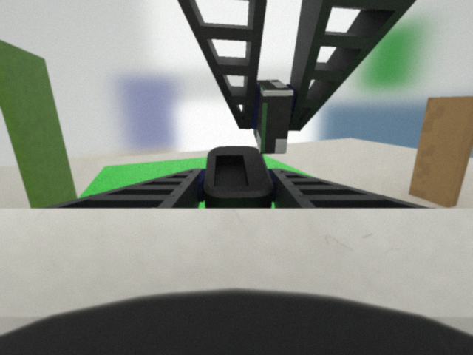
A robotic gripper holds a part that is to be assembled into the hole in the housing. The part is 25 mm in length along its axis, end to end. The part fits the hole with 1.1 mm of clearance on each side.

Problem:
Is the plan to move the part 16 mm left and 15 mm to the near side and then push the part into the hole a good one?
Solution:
Yes. It's already straight, so go ahead.

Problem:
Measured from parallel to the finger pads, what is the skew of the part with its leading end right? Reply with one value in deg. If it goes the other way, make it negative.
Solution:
3.4

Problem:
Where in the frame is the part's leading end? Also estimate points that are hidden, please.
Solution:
(267, 142)

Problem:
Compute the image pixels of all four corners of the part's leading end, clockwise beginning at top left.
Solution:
(252, 132), (274, 132), (286, 153), (260, 154)

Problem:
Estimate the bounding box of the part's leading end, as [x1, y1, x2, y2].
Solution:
[252, 132, 286, 154]

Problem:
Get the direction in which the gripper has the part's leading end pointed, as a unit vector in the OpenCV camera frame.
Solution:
[0.00, 0.86, 0.51]

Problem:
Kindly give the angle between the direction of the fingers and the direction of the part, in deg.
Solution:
6.2 degrees

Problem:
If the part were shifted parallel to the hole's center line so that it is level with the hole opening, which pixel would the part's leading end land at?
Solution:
(266, 155)

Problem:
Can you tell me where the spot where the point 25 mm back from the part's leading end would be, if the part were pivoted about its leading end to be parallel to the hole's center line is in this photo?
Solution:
(272, 85)

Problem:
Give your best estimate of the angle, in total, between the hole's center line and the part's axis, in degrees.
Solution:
1.2 degrees
